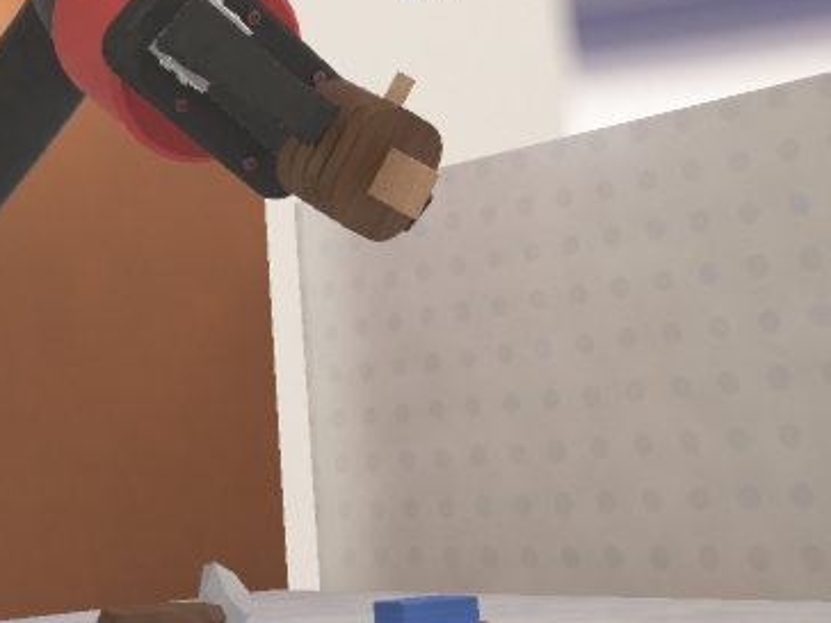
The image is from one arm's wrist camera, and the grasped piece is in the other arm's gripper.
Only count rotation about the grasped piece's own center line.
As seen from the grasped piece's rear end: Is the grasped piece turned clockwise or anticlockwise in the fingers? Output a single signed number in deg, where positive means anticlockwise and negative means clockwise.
-11.3

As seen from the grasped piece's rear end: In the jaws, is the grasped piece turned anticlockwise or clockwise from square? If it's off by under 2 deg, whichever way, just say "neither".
Clockwise

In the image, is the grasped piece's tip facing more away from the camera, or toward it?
Toward

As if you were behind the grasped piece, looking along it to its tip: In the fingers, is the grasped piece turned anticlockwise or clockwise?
Clockwise

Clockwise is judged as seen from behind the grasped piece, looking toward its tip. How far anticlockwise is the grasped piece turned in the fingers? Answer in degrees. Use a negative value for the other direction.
-11.3
